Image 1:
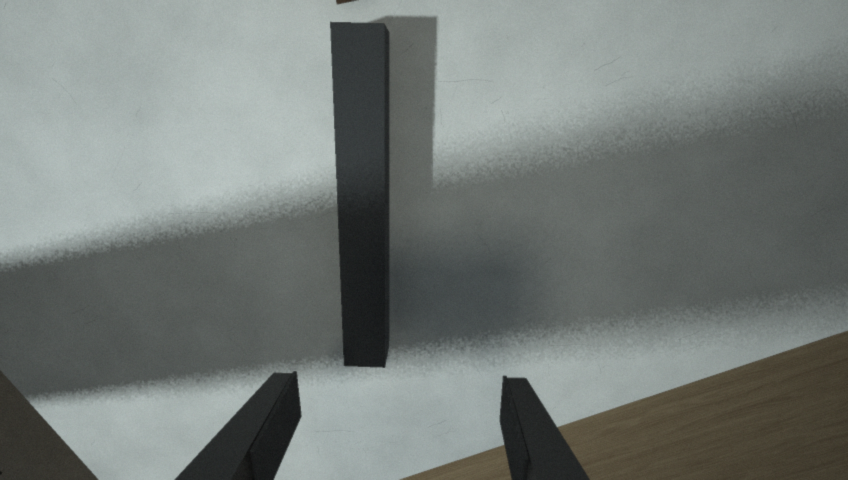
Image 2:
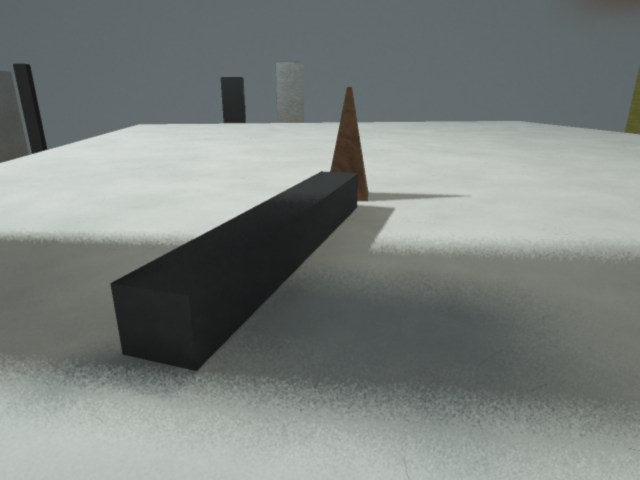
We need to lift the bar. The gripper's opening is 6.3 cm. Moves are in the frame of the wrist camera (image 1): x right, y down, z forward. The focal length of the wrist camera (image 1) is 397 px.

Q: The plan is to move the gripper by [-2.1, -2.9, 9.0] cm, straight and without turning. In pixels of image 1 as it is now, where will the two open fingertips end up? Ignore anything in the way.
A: [313, 275] and [429, 277]

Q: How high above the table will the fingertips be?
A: 1.5 cm

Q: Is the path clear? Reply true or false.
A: true
